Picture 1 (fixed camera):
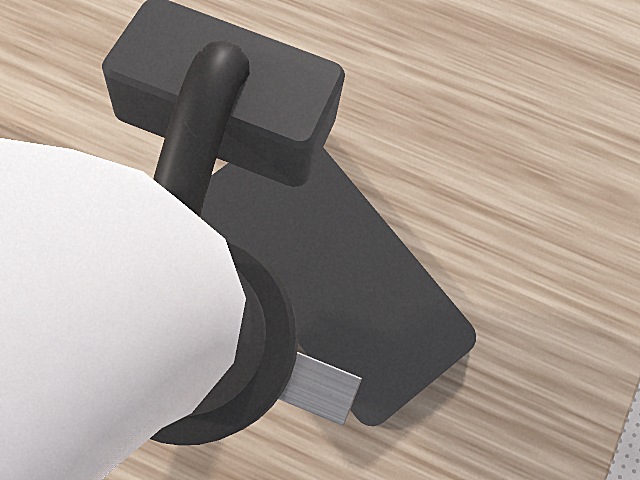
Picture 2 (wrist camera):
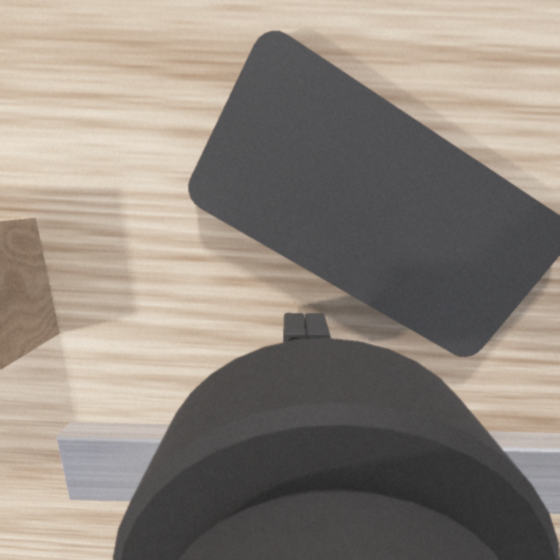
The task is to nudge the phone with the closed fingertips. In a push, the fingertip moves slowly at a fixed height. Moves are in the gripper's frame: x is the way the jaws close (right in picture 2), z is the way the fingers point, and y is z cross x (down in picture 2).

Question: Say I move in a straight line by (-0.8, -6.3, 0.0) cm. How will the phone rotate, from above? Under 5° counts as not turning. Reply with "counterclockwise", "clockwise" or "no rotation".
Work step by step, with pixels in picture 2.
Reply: The push goes from (303, 335) to (288, 195).
In picture 2, it goes mostly up.
The center of mass is at (377, 212).
The push's line passes left of the center of mass.
Pushing up, left of the center of mass, turns it clockwise.
Answer: clockwise
